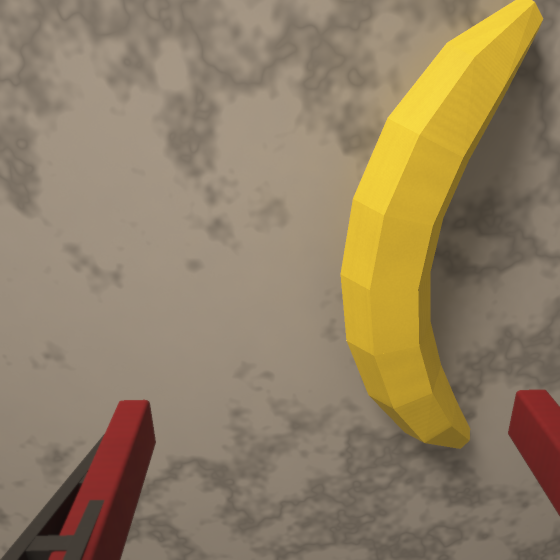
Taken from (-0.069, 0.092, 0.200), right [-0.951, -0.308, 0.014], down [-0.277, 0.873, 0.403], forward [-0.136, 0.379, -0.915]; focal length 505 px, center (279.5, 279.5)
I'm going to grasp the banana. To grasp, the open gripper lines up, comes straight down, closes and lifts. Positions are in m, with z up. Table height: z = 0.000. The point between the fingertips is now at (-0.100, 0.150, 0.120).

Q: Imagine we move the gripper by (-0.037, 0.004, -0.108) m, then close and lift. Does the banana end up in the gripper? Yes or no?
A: Yes

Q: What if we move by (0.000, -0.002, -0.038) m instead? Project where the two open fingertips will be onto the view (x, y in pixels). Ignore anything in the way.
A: (186, 319) and (453, 313)

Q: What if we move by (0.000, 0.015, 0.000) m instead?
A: (137, 478) and (475, 469)
